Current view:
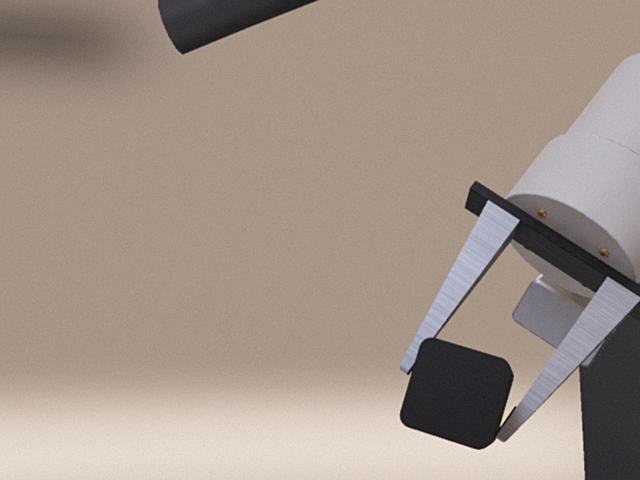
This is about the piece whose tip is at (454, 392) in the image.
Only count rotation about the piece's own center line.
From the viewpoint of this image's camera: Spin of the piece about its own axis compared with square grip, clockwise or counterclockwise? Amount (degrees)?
counterclockwise, 18.3 deg
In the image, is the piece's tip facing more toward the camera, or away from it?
toward
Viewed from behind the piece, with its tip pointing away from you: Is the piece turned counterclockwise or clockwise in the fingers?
clockwise
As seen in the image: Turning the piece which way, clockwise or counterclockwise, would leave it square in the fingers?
clockwise
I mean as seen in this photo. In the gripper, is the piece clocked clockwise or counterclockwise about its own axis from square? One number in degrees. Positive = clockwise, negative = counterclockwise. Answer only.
-18.3
